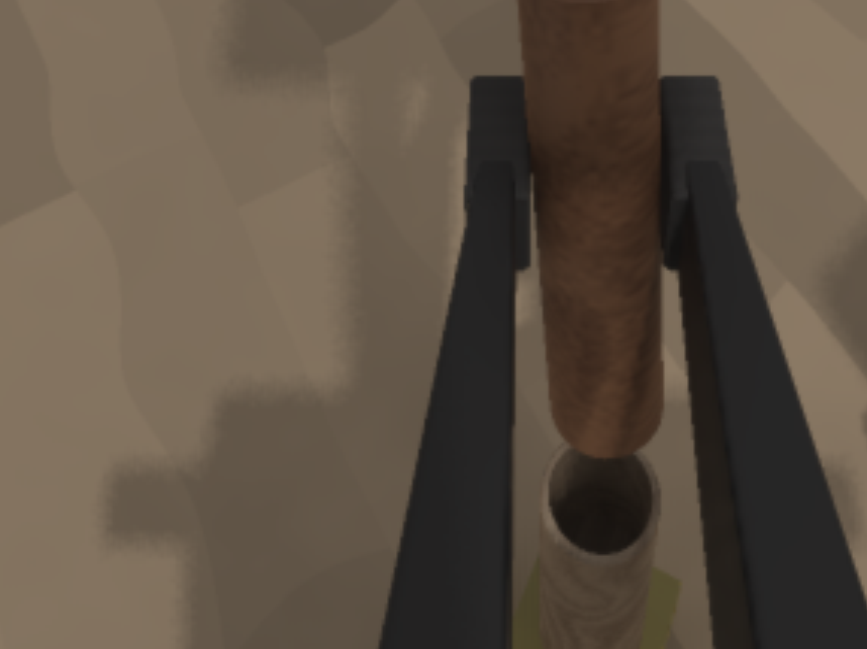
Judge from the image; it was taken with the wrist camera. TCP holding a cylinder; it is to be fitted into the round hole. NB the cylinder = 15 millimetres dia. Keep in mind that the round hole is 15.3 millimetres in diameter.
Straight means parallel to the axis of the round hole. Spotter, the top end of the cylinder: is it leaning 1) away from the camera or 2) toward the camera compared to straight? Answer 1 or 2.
1
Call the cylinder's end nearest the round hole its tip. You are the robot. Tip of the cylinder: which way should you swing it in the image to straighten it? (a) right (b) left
b
